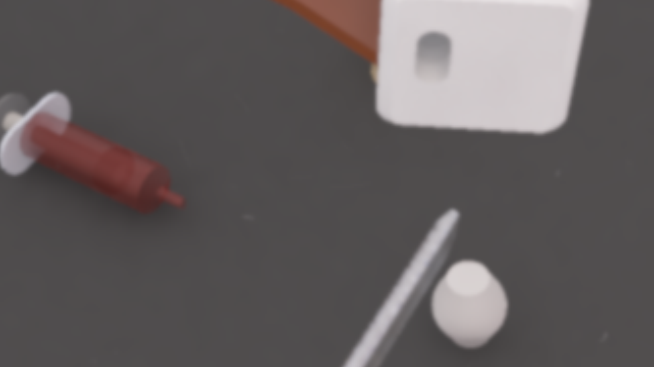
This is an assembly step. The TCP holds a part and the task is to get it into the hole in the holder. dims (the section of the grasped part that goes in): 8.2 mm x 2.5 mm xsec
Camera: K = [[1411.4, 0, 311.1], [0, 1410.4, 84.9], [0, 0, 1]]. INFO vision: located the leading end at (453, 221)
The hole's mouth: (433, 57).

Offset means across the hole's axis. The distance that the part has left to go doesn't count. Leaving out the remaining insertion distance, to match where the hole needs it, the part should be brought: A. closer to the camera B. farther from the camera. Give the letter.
A
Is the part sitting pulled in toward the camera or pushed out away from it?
Pushed out away from the camera, 11.4 mm.
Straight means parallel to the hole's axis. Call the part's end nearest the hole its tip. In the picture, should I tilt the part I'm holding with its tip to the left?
Yes
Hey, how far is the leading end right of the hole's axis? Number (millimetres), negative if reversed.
3.3
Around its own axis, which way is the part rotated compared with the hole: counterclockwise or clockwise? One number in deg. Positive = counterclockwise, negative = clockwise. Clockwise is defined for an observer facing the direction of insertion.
0
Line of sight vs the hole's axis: 44 degrees
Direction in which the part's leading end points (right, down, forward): [0.49, -0.62, 0.61]
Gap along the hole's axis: 22.8 mm
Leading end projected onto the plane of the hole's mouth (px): (453, 109)
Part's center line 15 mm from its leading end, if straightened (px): (452, 304)
